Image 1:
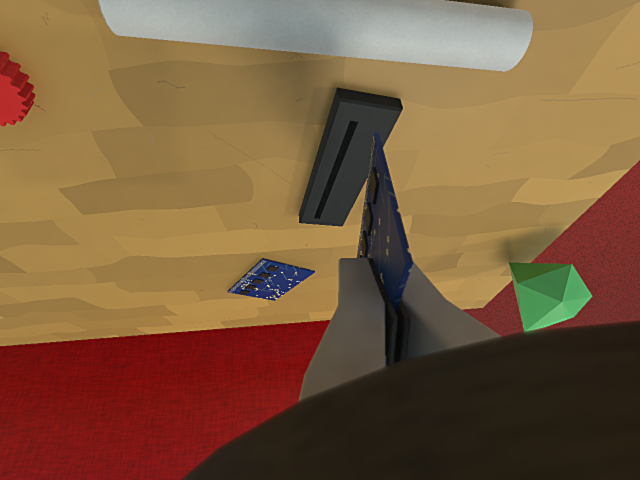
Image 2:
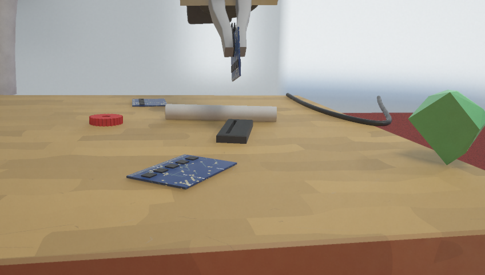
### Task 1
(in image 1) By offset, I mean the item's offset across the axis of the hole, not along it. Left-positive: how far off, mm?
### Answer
-12 mm
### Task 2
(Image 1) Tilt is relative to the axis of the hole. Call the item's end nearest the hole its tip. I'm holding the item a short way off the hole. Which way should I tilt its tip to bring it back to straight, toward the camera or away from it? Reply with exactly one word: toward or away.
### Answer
toward
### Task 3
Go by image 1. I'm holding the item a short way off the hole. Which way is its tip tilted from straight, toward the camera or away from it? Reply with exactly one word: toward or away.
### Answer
away
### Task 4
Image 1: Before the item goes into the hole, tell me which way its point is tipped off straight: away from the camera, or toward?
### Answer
Away
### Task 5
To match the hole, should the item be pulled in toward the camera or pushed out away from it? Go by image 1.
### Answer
Pushed out
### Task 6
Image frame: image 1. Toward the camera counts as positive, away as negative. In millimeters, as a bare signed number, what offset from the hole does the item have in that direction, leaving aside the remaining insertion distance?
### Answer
29
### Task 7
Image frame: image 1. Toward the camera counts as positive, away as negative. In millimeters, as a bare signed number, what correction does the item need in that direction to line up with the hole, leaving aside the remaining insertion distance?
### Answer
-29
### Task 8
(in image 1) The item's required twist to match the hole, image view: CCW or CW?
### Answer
CW
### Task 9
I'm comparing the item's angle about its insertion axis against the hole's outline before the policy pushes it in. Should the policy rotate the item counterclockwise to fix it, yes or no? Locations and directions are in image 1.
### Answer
No.
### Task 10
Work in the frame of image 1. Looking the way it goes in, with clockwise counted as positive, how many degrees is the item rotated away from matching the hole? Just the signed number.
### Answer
-13
